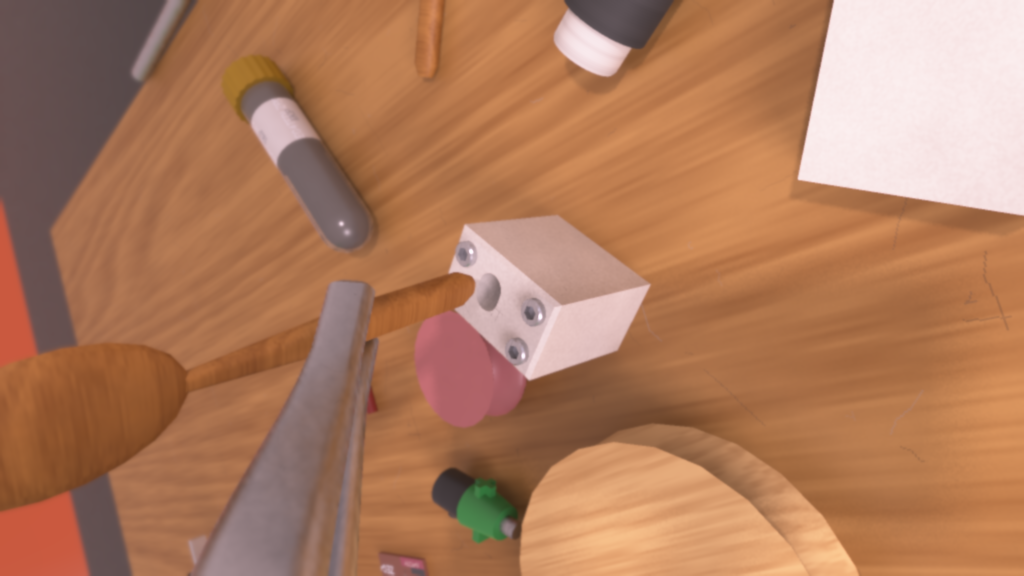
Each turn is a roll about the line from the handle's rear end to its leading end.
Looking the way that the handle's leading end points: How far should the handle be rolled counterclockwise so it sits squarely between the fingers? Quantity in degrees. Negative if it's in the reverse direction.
-10
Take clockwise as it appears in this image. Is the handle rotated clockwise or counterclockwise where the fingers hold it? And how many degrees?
counterclockwise, 10 deg
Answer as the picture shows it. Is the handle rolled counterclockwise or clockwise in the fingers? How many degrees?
counterclockwise, 10 deg
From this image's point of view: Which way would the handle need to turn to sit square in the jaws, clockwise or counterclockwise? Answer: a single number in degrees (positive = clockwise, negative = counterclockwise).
10
